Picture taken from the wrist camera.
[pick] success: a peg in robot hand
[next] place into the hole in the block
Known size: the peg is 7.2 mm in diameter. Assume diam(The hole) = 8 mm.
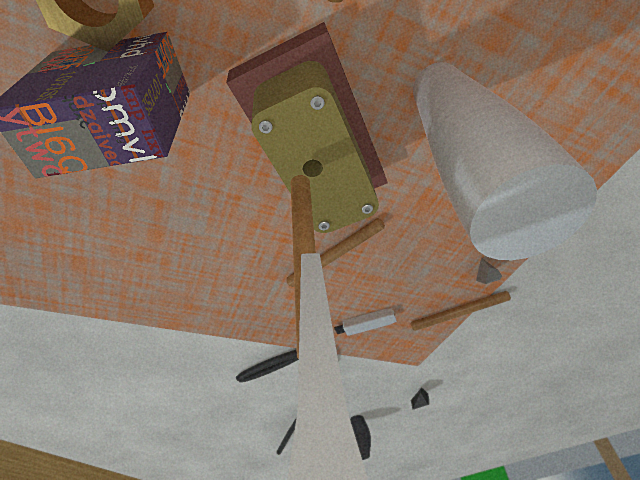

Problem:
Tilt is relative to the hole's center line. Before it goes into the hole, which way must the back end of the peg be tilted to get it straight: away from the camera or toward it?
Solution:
The back end must be tilted 5° toward the camera.
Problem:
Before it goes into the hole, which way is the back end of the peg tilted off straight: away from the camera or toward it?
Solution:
The back end is tilted 5° away from the camera.
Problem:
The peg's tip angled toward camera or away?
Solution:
toward
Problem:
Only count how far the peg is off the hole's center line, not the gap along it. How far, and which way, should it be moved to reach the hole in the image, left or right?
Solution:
5.3 mm right
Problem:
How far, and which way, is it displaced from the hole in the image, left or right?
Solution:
5.3 mm left
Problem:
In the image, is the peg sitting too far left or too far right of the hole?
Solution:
Left
